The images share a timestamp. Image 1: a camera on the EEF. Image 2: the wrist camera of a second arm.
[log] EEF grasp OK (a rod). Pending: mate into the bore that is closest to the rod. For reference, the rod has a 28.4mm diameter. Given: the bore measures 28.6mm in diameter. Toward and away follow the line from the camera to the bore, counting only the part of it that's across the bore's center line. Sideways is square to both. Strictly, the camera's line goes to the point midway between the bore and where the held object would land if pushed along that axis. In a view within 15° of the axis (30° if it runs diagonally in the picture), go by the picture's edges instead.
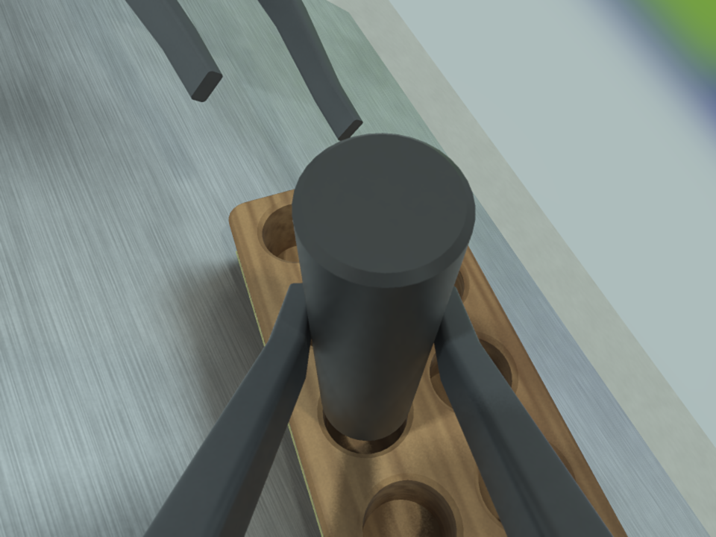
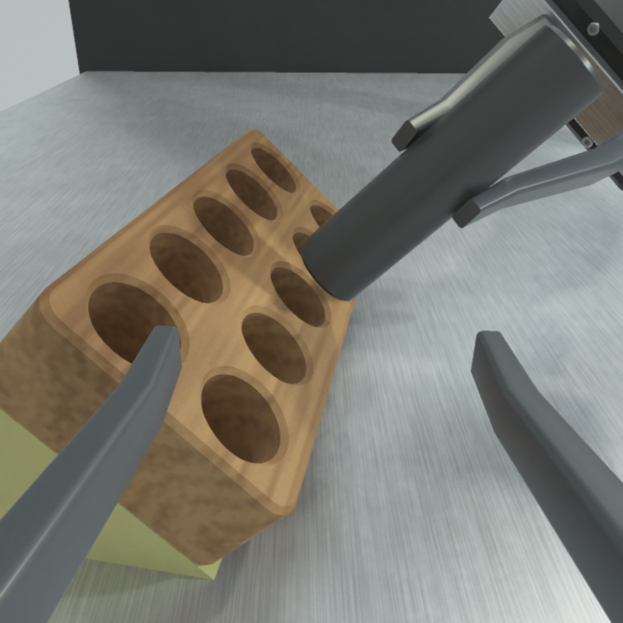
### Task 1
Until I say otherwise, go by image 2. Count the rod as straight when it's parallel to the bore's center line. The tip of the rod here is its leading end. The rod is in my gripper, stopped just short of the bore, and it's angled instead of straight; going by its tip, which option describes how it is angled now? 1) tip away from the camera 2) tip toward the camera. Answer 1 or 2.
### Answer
2
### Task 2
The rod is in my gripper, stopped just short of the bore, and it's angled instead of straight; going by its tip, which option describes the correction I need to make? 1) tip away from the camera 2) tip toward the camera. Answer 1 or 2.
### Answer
1
